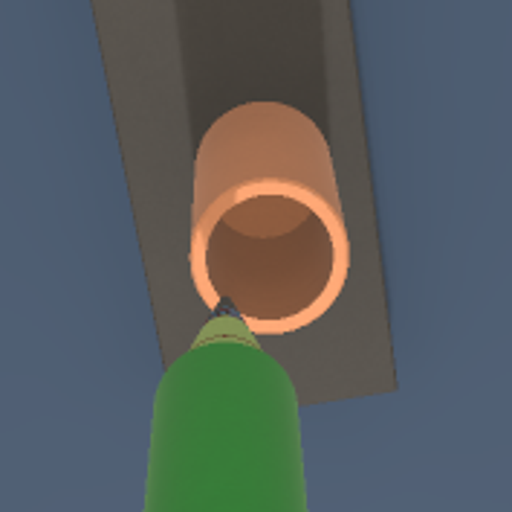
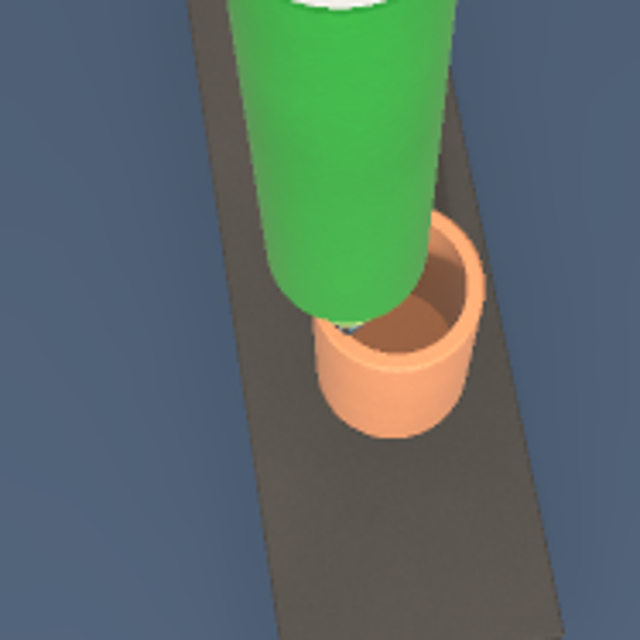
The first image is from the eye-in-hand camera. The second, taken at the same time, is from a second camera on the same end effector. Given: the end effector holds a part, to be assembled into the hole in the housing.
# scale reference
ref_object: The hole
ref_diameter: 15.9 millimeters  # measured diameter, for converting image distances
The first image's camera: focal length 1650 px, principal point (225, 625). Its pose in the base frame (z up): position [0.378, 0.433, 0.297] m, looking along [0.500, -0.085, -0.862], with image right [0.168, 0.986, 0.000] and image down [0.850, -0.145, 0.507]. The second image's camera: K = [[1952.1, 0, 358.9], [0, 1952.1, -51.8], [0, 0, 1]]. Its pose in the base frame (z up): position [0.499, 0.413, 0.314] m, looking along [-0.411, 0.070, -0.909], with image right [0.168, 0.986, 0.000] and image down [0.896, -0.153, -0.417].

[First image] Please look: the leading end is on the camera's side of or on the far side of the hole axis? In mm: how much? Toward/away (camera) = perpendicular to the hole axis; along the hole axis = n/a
Far side, 5.1 mm

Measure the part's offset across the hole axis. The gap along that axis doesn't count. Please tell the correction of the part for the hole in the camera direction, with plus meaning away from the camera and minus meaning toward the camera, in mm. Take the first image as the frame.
-5.1 mm
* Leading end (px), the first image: (225, 301)
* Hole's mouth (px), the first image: (269, 258)
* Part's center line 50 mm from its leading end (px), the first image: (225, 473)
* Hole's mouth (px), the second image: (397, 284)
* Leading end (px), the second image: (348, 329)
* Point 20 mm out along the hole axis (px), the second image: (400, 233)
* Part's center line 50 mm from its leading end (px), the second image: (346, 193)
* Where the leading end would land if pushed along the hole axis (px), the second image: (348, 330)
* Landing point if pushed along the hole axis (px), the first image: (225, 299)
